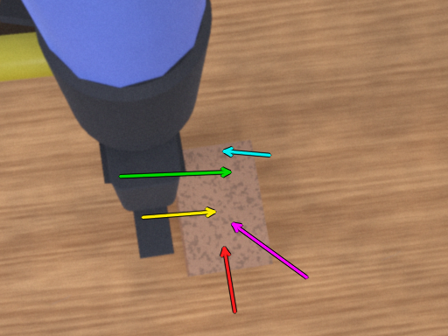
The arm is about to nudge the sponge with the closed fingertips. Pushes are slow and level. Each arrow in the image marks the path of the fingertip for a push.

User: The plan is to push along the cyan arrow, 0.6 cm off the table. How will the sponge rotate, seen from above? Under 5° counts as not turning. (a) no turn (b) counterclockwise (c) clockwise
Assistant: b

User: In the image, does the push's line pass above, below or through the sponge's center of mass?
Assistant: Above it

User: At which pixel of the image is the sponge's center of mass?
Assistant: [218, 210]

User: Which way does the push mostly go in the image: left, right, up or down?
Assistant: left

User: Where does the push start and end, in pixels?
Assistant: From [269, 155] to [224, 151]
